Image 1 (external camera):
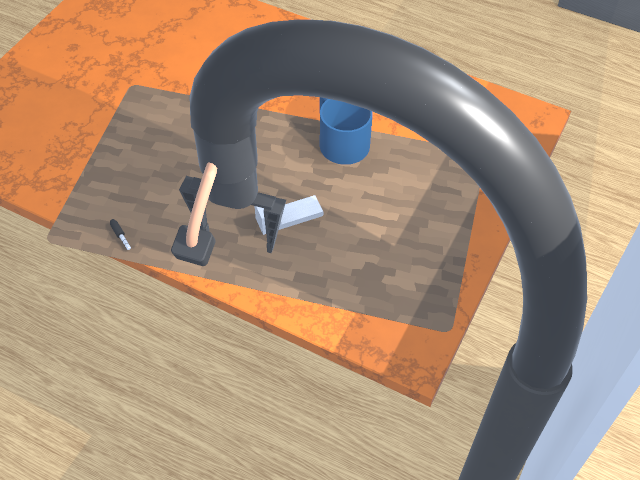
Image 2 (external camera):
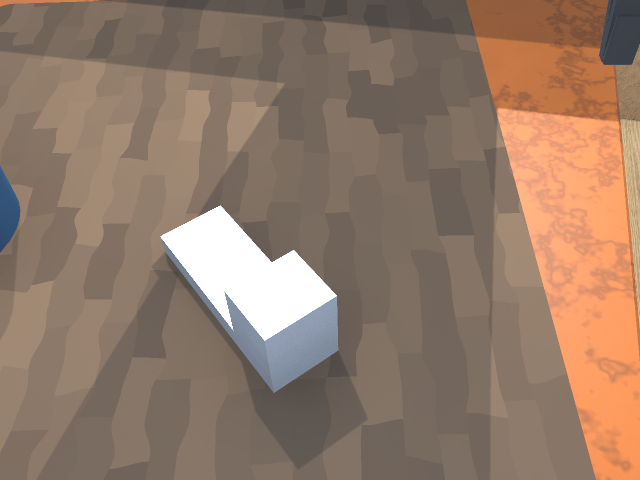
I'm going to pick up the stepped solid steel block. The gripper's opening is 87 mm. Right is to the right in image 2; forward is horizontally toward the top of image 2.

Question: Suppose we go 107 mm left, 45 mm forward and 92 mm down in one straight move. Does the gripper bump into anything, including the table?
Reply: Yes.
